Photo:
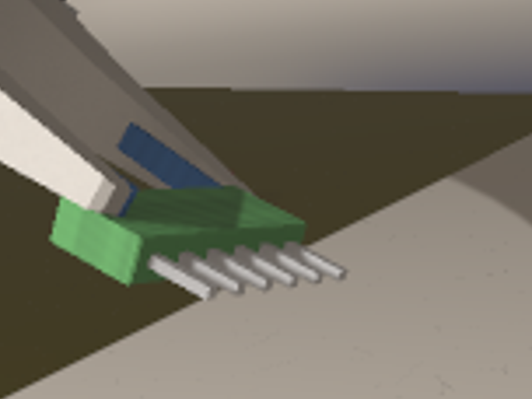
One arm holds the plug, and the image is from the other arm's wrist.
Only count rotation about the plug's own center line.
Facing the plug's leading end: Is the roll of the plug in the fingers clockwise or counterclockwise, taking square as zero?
counterclockwise
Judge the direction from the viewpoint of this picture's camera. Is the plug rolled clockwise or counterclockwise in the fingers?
counterclockwise
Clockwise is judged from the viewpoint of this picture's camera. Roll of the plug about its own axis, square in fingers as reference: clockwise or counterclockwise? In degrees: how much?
12° counterclockwise
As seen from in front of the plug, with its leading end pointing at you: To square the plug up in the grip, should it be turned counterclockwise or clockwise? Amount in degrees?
12° clockwise
